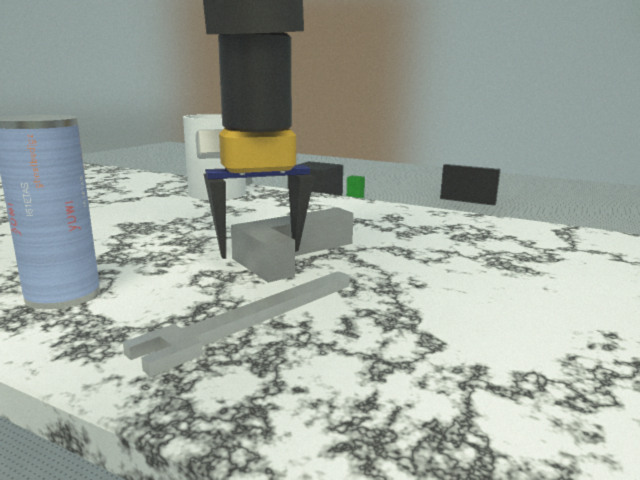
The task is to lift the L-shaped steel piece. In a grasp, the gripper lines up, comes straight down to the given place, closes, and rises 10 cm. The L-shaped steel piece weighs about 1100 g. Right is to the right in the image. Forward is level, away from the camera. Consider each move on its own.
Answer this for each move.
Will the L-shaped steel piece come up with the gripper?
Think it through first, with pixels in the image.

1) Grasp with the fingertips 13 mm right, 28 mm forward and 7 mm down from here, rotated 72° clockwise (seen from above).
Open fingertips: (260, 242) and (295, 260)
Their height above the table: 5 mm
Way in: clear.
The fingers overlap it by 29 mm from their tips.
Width at the pads: 26 mm
Once gripped, the pads press on it head-on.
Weight: about 1100 g
Center of mass: (288, 239), 14 mm horizontally from the middle of where it's gripped
The pads can hold that.
Answer: Yes.

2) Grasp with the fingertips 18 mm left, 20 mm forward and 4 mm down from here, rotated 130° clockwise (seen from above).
Open fingertips: (226, 260) and (258, 240)
Their height above the table: 8 mm
Way in: clear.
The fingers overlap it by 25 mm from their tips.
They meet a corner or a slope.
That's too steep for friction to hold.
Answer: No.

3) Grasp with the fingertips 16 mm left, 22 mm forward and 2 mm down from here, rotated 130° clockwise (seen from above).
Open fingertips: (228, 258) and (260, 238)
Their height above the table: 10 mm
Way in: clear.
The fingers overlap it by 24 mm from their tips.
They meet a corner or a slope.
That's too steep for friction to hold.
Answer: No.

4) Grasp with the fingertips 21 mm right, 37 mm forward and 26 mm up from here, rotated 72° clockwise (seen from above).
Open fingertips: (268, 208) and (304, 223)
Their height above the table: 38 mm
Way in: clear.
Between the pads: nothing. They close 4 mm short of it.
Answer: No.

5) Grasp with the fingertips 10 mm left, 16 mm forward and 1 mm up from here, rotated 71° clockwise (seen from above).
Open fingertips: (235, 239) and (270, 256)
Their height above the table: 12 mm
Way in: a finger hits the L-shaped steel piece at (272, 233).
Answer: No.

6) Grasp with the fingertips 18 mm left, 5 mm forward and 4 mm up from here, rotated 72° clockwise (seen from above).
Open fingertips: (224, 239) and (258, 257)
Their height above the table: 15 mm
Way in: a finger hits the L-shaped steel piece at (260, 237).
Answer: No.
